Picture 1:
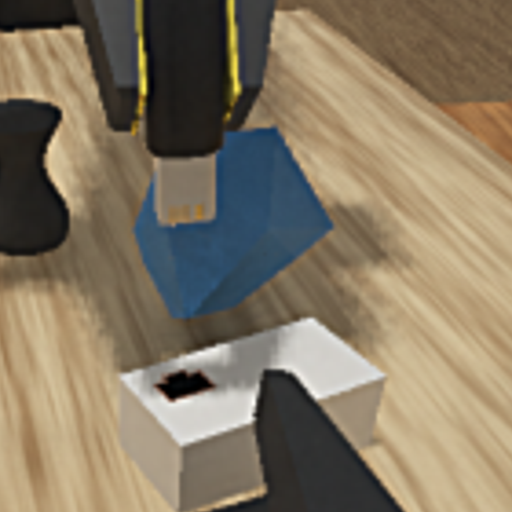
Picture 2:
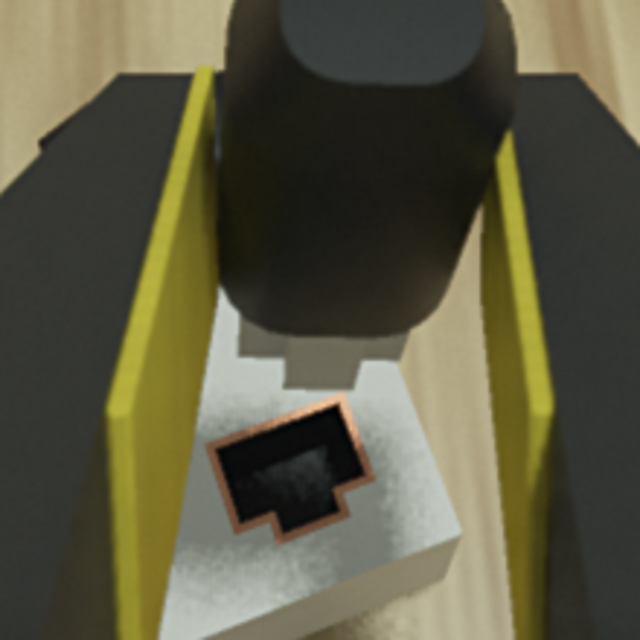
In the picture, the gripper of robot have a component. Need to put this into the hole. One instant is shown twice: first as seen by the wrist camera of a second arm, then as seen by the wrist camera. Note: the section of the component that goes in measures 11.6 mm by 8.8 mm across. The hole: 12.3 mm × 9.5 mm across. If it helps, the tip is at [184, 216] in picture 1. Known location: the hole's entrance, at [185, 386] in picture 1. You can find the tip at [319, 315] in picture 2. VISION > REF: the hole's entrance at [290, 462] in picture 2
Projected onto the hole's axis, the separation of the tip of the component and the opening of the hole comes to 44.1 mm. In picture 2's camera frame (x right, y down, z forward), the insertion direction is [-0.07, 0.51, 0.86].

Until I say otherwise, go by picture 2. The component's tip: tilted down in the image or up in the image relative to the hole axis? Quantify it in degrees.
Down, 1°
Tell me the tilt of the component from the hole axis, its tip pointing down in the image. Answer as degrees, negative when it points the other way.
1
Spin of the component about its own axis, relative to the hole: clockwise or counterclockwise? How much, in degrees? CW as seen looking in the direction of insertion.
Clockwise, 21°
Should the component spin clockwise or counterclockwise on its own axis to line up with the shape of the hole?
Counterclockwise
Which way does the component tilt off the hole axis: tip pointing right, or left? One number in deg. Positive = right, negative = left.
-3
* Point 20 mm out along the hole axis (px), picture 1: [189, 314]
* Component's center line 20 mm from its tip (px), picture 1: [184, 120]
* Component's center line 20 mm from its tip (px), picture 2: [340, 214]
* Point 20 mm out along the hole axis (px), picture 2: [290, 404]
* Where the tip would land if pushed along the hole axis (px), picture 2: [312, 463]
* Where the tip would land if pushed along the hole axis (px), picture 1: [177, 386]
